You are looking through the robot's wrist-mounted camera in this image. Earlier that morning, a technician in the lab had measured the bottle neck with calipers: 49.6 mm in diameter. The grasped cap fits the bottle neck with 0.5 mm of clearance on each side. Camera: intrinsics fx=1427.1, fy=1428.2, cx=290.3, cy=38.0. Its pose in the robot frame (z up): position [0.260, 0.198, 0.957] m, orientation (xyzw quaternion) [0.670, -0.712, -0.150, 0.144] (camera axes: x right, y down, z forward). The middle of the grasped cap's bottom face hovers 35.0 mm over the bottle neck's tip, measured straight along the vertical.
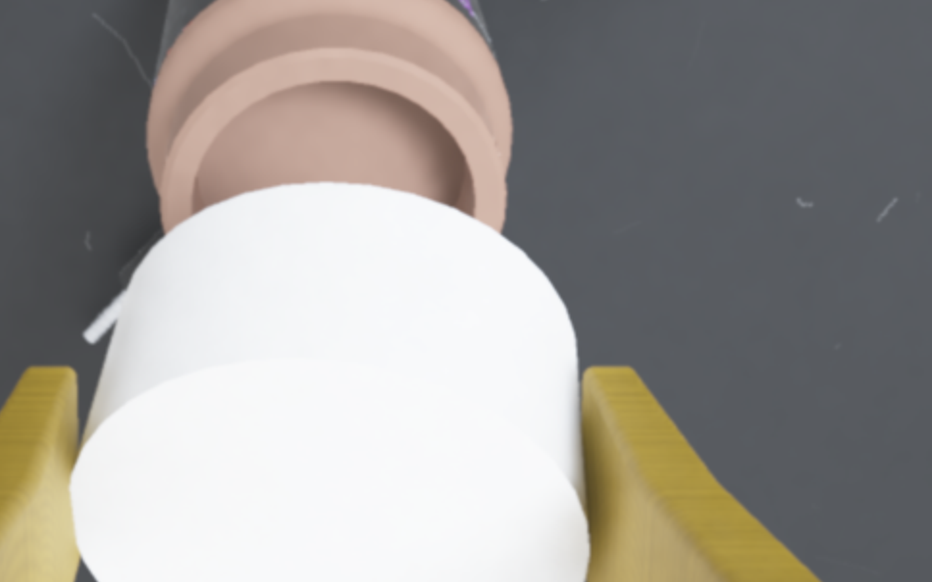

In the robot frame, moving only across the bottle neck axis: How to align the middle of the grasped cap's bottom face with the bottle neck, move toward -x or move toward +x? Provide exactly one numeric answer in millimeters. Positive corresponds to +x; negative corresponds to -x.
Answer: 0

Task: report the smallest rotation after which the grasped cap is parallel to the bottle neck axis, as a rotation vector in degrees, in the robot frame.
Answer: [7, 10, 0]

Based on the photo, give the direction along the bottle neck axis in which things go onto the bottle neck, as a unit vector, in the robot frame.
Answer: [0.00, 0.00, -1.00]

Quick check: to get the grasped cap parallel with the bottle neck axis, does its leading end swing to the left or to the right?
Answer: Left

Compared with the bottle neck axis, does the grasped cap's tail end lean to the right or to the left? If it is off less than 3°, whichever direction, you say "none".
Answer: Left

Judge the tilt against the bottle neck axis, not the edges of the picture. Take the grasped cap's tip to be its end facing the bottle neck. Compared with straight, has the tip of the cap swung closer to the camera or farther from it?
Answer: closer

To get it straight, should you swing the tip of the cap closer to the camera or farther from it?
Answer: farther

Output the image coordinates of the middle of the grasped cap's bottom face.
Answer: (344,357)

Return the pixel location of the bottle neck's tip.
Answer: (333,208)

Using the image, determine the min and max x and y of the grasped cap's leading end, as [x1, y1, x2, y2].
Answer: [121, 182, 576, 504]

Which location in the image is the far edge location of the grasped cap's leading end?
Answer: (358,504)

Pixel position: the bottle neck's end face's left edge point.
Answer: (167,218)

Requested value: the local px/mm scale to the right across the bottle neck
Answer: 7.0

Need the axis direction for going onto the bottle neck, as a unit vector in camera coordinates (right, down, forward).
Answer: [0.00, -0.41, 0.91]

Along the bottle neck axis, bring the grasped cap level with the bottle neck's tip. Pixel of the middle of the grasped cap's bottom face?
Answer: (335,207)

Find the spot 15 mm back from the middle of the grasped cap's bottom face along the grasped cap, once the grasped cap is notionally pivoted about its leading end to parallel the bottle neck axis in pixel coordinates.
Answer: (349,439)
